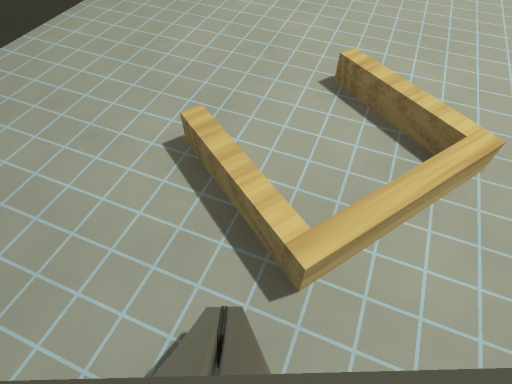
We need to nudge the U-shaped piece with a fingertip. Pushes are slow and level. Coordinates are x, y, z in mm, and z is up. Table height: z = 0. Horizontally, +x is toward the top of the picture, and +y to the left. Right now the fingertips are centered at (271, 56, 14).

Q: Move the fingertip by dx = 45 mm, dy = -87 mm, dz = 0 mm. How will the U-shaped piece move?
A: It slides, and turns counterclockwise by about 20° (seen from above).

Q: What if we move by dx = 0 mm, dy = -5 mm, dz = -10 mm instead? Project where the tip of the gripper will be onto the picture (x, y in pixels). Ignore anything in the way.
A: (237, 328)

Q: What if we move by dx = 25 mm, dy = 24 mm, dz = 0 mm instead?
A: (174, 262)

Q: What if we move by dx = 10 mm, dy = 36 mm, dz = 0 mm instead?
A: (139, 295)

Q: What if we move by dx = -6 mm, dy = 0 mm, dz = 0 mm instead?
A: (223, 335)
